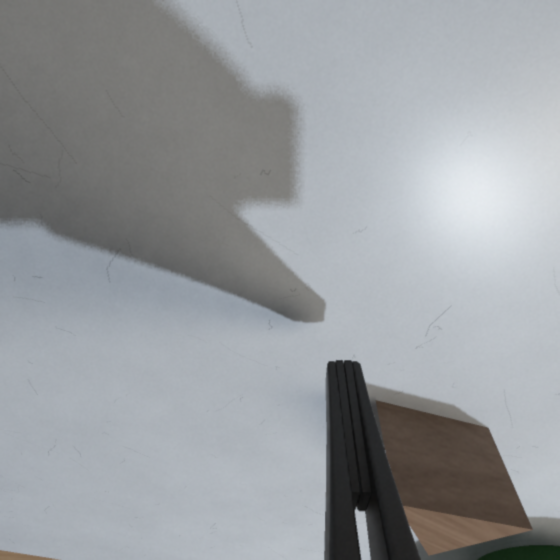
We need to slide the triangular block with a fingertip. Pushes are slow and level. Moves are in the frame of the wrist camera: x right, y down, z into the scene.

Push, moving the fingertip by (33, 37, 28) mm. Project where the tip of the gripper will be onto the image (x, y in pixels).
(421, 453)

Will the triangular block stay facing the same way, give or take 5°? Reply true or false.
false

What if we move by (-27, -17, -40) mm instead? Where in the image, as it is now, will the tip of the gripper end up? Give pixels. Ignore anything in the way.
(223, 325)
